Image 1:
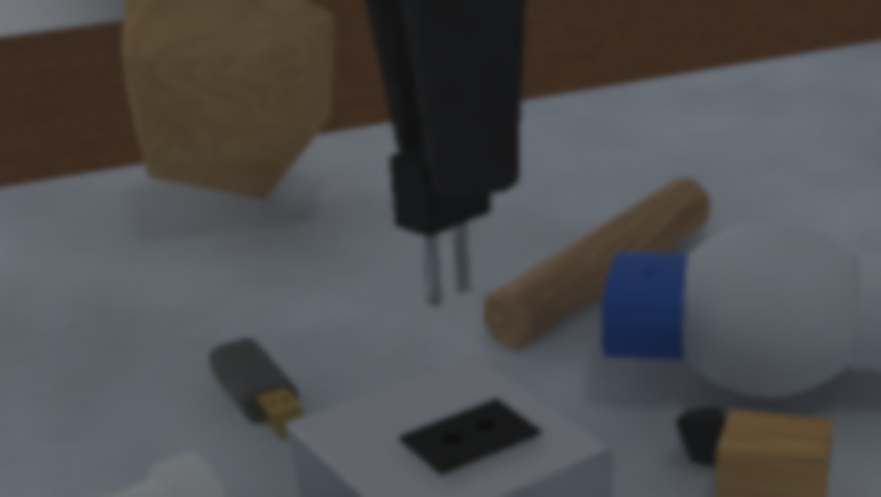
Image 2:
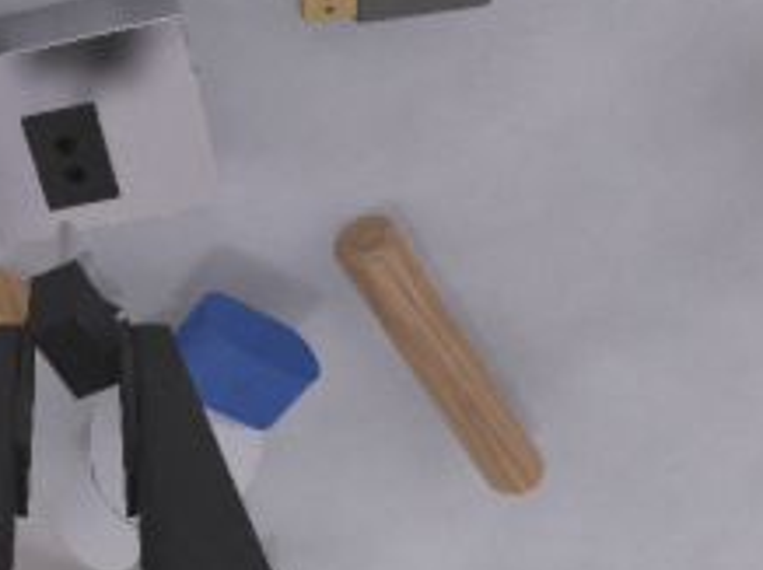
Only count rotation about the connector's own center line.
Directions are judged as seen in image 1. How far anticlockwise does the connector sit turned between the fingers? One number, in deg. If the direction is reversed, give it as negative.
28
